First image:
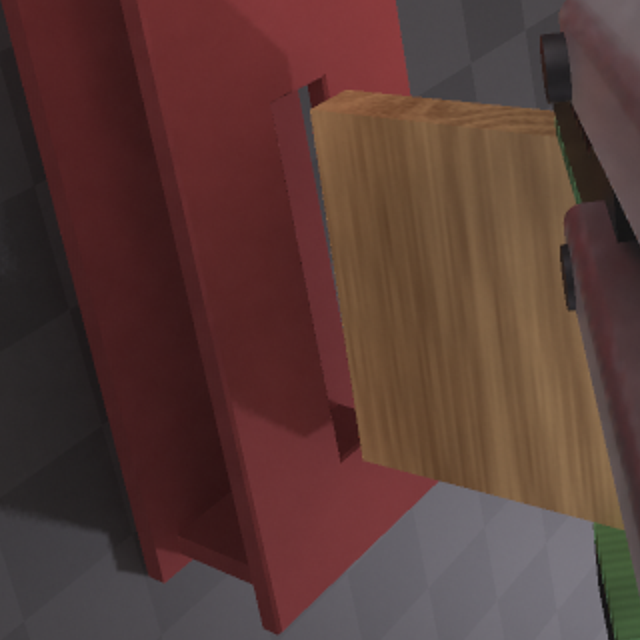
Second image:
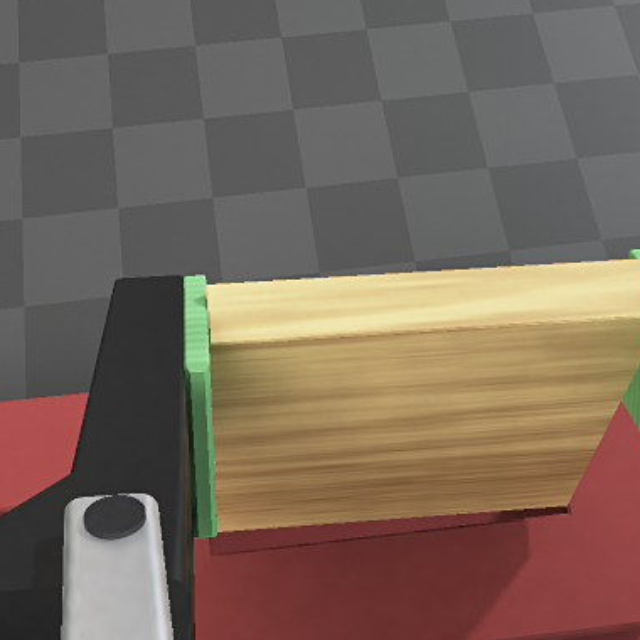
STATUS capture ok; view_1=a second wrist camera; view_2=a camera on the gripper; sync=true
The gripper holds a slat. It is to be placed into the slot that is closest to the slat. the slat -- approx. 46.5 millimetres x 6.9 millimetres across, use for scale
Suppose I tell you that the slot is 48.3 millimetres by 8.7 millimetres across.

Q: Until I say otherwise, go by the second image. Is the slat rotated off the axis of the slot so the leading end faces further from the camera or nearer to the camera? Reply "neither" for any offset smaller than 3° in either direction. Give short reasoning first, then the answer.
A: Leading end at (390, 493)
50 mm back along its center line: (432, 310)
If it were straight, that would be at (434, 348)
The difference has a component of 35.4 px further from the camera
At about 8.98 px/mm, that's 35.4 / 8.98 = 3.9 mm
Its back end leans asin(3.9 / 50) = 4° that way, so its leading end points nearer to the camera
Answer: Nearer
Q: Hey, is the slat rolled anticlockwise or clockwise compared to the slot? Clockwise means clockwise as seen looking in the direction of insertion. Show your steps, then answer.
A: Across its leading end, its midline runs from (216, 506) to (561, 481)
Matched to the slot, that would run from (216, 512) to (559, 475)
So it's rolled about 2° clockwise
Answer: Clockwise
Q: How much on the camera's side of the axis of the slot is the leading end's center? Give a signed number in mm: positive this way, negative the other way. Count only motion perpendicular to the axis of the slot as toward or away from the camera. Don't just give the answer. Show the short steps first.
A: The second image: leading end at (390, 493), slot at (388, 500)
The first image: leading end at (353, 279), slot at (333, 273)
Let g be the gap along the axis, d the offset away from the second image's camera, and s the offset to the right in the second image
s ≈ 0.1 mm
In the second image it looks 0.9 mm out along the axis: 0.29 g + 0.96 d = 0.9
In the first image it looks 2.6 mm out along the axis: 0.76 g + 0.64 d + 0.12 s = 2.6
Solving: g = 3.5 mm, d = -0.1 mm
Answer: 0.1
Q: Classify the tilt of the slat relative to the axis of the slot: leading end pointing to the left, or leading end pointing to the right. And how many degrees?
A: Right, 1°
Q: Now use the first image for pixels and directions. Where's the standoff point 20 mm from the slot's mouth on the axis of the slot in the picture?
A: (462, 304)
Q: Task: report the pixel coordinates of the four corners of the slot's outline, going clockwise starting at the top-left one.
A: (273, 103), (323, 77), (385, 421), (342, 459)
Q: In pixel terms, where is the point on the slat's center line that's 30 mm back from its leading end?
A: (571, 320)
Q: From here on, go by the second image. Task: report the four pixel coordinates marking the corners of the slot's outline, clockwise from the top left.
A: (207, 487), (553, 449), (568, 512), (213, 553)
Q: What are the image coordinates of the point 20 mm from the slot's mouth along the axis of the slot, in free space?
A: (402, 452)
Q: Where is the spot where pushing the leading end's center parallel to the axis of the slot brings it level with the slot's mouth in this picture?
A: (388, 501)
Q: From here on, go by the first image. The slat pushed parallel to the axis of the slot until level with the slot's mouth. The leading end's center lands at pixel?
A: (332, 274)
